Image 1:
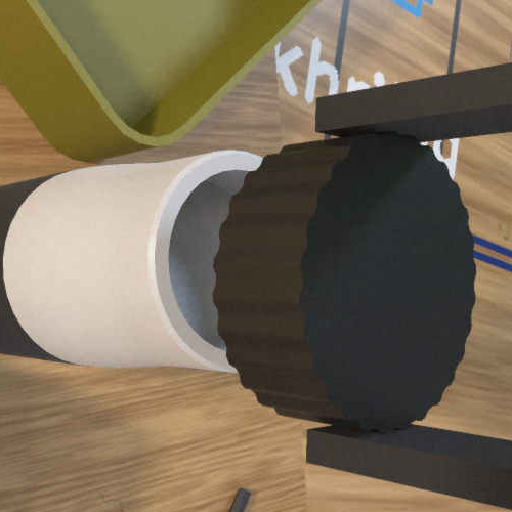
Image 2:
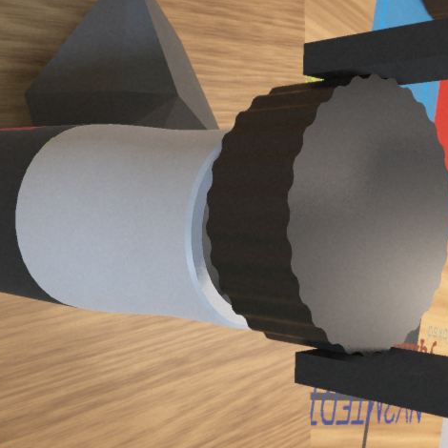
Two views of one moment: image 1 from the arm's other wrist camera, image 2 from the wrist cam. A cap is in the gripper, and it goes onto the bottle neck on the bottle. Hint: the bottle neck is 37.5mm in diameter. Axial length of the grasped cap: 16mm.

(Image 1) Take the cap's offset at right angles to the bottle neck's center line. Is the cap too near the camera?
No
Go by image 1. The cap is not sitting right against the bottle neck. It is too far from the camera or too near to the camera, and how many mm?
Too far from the camera, by 4.0 mm.
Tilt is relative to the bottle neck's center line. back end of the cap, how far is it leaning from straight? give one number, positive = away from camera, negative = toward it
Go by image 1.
+4°
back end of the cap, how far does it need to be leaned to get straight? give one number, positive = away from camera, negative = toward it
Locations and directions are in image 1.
-4°
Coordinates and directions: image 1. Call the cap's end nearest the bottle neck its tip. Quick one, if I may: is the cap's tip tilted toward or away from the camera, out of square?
Toward
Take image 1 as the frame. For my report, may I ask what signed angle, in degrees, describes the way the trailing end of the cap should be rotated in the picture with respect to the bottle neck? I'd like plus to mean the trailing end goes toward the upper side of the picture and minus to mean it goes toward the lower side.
+2°
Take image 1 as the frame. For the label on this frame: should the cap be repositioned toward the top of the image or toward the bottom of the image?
Top
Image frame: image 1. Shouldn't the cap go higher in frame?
Yes
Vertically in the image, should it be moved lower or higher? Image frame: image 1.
Higher
